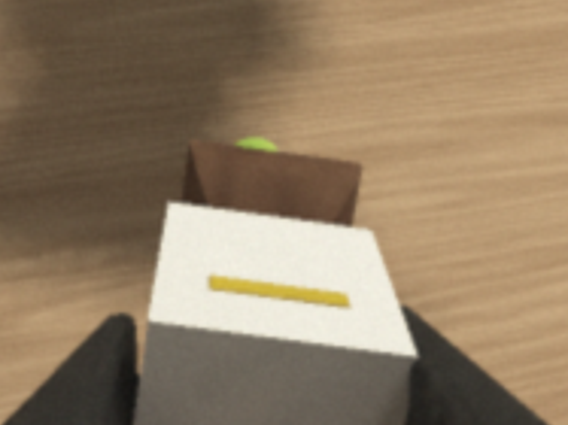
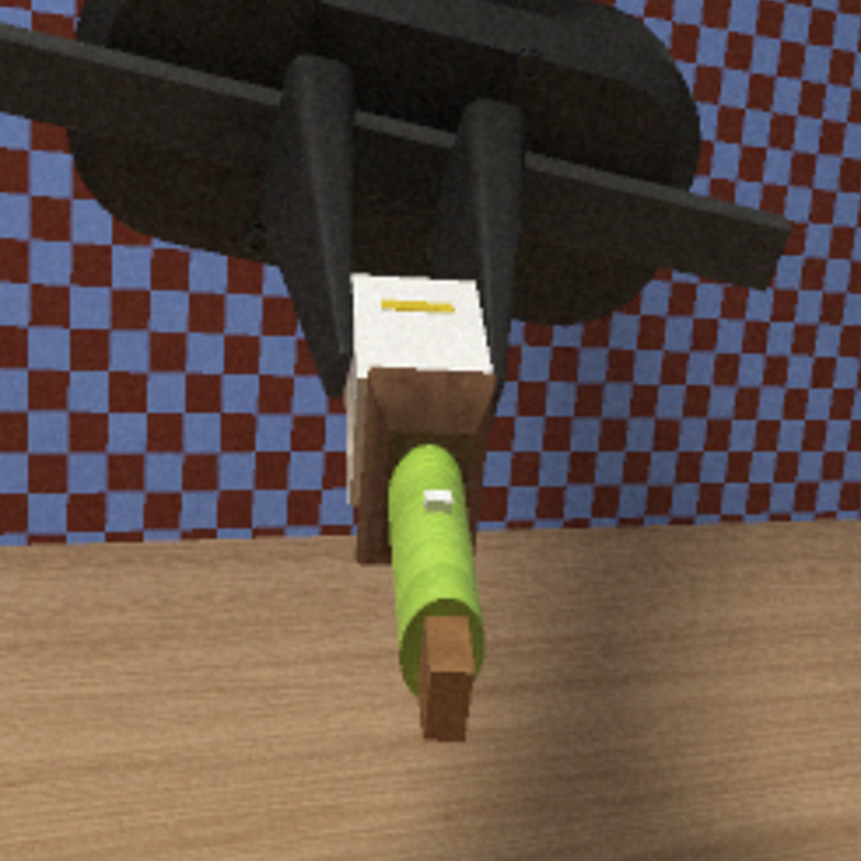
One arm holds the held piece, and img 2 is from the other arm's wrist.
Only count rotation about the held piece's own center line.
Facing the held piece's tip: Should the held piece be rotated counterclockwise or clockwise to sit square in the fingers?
clockwise
